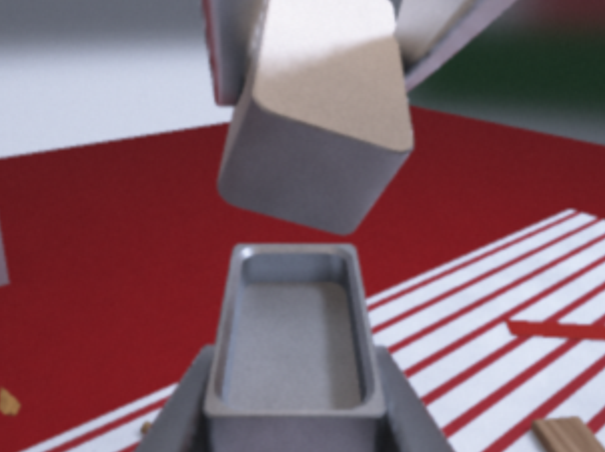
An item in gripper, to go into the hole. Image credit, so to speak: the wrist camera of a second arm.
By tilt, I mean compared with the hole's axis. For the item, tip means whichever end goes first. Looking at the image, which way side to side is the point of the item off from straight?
Left

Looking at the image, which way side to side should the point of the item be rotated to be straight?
Right

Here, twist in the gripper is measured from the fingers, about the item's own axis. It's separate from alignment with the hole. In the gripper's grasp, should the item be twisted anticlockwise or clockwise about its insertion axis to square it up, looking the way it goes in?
Anticlockwise

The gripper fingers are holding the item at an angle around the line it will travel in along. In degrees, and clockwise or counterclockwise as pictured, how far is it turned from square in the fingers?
18 degrees, clockwise

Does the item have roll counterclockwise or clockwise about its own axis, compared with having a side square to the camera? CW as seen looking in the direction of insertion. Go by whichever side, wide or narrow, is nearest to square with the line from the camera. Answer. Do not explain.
Counterclockwise

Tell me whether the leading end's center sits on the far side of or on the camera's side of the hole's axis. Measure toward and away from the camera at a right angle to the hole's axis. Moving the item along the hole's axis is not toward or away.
Far side

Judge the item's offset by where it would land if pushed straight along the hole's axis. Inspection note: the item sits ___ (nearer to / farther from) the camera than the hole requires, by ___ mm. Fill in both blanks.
Farther from, 4.4 mm

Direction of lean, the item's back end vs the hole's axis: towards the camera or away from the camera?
Towards

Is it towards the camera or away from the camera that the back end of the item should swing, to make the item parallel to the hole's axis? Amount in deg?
Away, 22°

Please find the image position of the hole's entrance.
(294, 311)

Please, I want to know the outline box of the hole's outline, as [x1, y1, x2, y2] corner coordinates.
[218, 248, 370, 403]

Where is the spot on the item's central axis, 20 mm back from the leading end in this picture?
(334, 44)

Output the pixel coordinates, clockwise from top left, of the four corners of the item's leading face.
(248, 39), (351, 74), (357, 241), (212, 201)

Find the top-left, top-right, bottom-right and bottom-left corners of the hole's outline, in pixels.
(243, 248), (345, 248), (370, 403), (218, 403)

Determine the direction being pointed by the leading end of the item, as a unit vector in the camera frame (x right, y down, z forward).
[-0.34, 0.67, 0.66]

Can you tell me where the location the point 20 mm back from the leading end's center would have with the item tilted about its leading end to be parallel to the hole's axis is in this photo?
(295, 22)

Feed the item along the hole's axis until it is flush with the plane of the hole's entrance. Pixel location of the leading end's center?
(294, 298)
